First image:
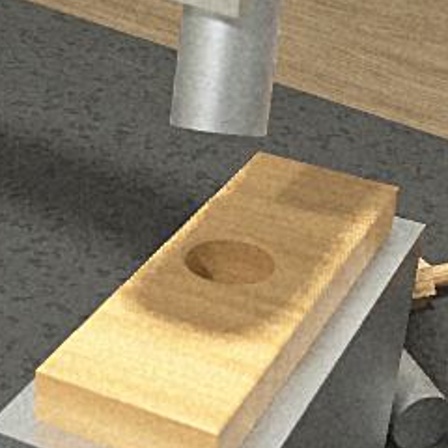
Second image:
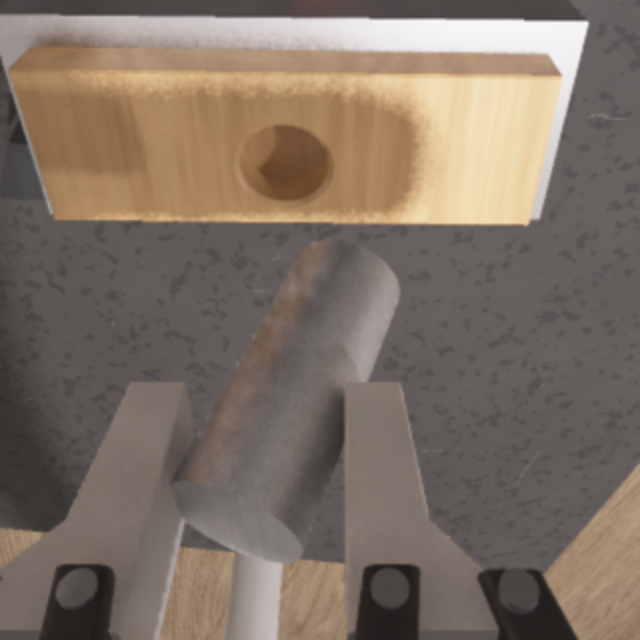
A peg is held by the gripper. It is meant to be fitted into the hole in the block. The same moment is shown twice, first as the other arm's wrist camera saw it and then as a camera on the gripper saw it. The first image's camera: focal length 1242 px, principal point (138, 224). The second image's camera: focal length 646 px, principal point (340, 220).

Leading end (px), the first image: (217, 129)
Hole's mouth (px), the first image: (230, 258)
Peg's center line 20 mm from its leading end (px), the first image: (228, 43)
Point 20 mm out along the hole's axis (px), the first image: (237, 190)
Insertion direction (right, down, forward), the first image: [-0.05, 0.87, 0.49]
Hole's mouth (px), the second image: (283, 167)
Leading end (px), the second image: (347, 280)
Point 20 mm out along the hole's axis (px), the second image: (278, 212)
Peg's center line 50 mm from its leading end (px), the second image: (240, 506)
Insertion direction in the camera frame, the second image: [0.00, -0.60, 0.80]
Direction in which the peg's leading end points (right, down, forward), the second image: [0.34, -0.64, 0.69]
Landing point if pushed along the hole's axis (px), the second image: (345, 169)
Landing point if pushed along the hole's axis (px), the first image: (203, 286)

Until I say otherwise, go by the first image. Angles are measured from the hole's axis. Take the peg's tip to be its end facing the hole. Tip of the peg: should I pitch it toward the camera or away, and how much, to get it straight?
Away, 20.4°

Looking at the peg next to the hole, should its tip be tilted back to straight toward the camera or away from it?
Its tip should be tilted back away from the camera.

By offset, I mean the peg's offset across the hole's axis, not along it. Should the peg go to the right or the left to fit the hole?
It should go to the right.

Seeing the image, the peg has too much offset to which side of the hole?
The left

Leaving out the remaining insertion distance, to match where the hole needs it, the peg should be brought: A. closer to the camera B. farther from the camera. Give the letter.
B

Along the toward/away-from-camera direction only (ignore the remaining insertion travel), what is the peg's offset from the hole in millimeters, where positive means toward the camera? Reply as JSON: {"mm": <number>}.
{"mm": 15.0}

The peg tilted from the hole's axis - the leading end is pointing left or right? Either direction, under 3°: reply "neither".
neither

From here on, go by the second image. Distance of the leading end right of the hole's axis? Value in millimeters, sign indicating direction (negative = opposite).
16.1
